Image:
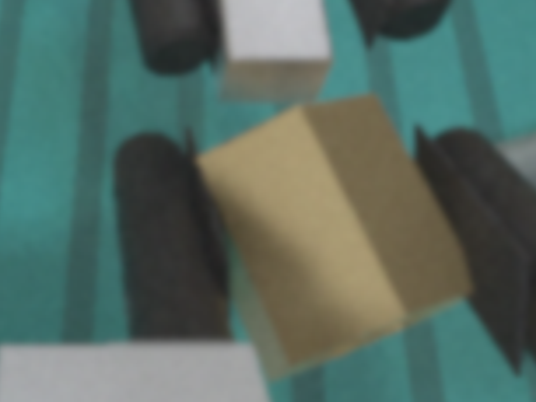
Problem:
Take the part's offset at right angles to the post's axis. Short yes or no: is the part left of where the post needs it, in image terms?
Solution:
Yes

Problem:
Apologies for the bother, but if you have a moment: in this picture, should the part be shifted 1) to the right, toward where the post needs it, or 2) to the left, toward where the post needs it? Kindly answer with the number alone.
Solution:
1

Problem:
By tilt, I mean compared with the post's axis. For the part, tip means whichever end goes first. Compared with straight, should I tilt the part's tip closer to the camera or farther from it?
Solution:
Farther from the camera.

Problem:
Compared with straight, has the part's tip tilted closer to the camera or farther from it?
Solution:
Closer to the camera.

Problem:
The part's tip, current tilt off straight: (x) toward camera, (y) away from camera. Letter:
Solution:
x

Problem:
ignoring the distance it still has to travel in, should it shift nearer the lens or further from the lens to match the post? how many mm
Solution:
nearer the lens, 2.7 mm

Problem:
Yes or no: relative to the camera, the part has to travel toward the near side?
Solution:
Yes

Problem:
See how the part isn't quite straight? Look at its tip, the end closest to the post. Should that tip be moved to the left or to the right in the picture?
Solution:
Right

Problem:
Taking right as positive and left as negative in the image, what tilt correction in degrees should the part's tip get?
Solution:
18°
